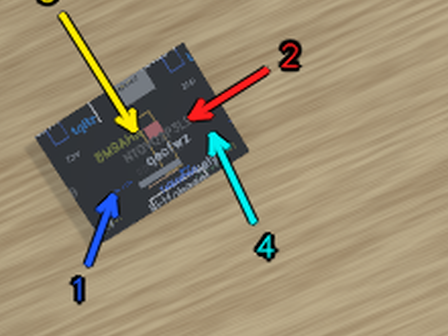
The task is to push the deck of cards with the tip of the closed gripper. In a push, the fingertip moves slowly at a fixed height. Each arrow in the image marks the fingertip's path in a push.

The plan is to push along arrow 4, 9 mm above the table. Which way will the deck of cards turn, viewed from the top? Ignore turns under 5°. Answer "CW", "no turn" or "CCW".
CCW
